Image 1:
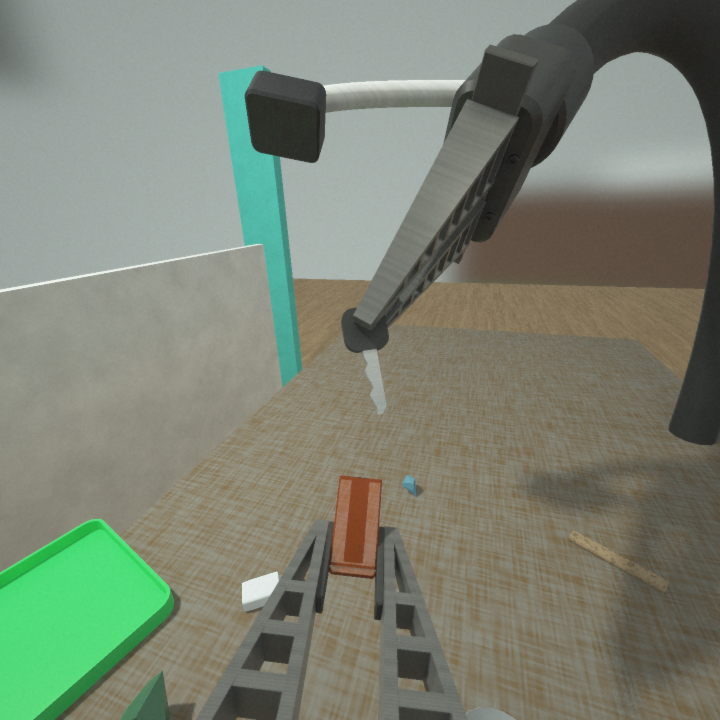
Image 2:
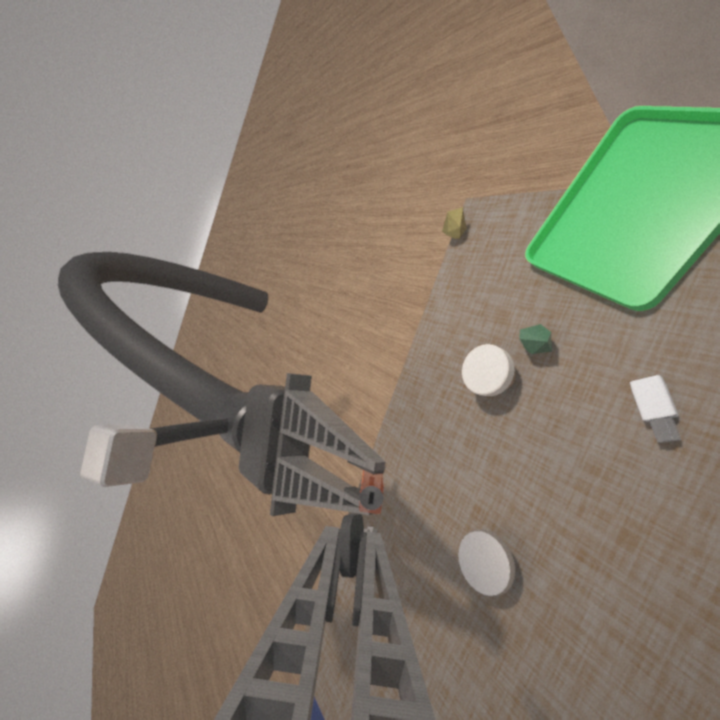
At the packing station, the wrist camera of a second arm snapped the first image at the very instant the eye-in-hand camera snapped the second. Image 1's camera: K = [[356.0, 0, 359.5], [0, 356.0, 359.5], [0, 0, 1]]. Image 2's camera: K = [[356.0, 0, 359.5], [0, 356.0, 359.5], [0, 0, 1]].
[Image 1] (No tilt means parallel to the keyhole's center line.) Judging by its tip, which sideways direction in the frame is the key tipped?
Right

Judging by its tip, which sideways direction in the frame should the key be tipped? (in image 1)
Left

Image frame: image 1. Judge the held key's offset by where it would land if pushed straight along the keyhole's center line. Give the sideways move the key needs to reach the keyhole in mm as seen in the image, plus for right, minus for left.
-5.2 mm

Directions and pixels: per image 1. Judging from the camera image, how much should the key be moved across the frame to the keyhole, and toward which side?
5.2 mm toward the left

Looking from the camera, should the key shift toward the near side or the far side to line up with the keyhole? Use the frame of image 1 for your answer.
Near side

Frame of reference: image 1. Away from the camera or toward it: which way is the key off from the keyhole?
away

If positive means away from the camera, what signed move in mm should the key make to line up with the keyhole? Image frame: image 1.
-2.2 mm

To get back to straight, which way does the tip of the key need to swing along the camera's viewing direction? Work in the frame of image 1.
Toward the camera

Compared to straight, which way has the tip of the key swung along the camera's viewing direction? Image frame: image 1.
Away from the camera
